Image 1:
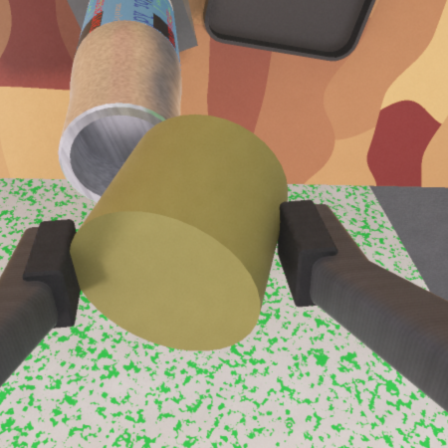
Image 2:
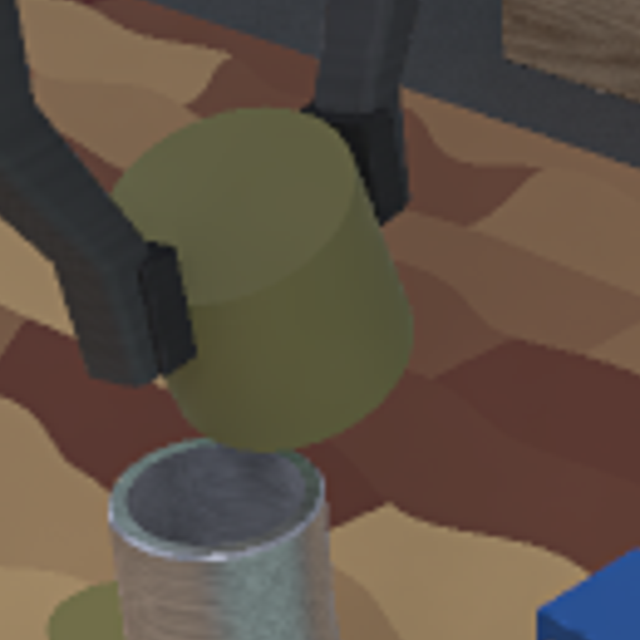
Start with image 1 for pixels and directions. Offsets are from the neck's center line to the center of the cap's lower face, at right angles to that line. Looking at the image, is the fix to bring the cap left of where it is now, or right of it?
The fix is to bring it left.
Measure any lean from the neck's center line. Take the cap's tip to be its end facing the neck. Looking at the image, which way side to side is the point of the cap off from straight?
Right
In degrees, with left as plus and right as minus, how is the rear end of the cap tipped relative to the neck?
+21°
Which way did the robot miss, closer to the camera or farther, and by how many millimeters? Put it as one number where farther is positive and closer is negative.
-1.1 mm
